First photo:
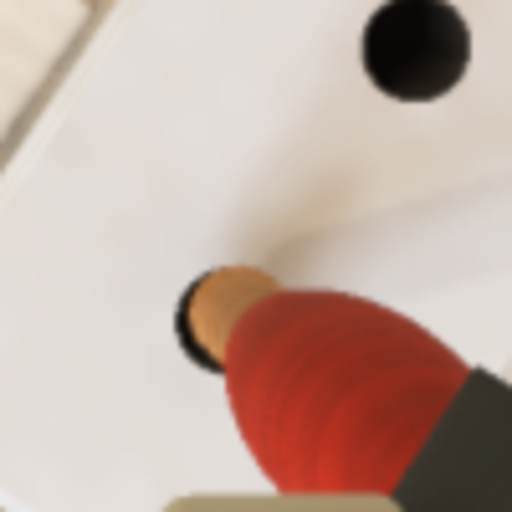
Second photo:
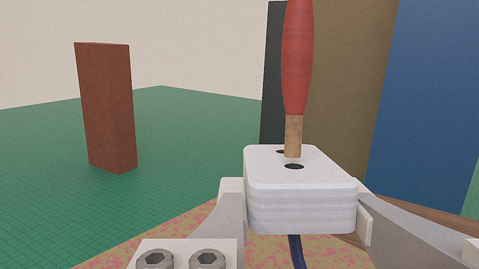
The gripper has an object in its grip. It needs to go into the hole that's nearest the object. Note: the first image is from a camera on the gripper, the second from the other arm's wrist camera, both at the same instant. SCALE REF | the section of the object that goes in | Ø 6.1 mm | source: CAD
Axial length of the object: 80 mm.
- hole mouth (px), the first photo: (229, 321)
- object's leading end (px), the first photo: (237, 312)
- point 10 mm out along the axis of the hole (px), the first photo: (245, 352)
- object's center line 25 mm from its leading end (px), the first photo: (311, 376)
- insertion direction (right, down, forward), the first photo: [-0.02, -0.10, 0.99]
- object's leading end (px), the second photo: (292, 156)
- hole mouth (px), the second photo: (294, 166)
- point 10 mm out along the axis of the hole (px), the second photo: (295, 139)
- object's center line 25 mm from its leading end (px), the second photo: (295, 87)
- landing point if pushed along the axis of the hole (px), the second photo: (291, 165)
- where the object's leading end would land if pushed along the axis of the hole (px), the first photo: (231, 302)

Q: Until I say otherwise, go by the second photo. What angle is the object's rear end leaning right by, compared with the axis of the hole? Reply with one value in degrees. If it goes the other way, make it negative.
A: 1

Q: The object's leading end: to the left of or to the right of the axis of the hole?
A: left

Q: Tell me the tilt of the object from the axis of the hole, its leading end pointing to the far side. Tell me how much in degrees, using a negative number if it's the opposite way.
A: -4

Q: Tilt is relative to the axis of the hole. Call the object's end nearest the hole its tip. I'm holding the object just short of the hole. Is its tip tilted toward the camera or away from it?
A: Toward the camera.

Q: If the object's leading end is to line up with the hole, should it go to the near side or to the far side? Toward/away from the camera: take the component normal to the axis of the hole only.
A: near side

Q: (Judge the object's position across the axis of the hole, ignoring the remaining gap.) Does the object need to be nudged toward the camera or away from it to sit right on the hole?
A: Toward it

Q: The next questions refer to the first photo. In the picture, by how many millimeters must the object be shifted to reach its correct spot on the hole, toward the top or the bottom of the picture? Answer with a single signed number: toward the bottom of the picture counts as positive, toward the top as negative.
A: +1.2 mm
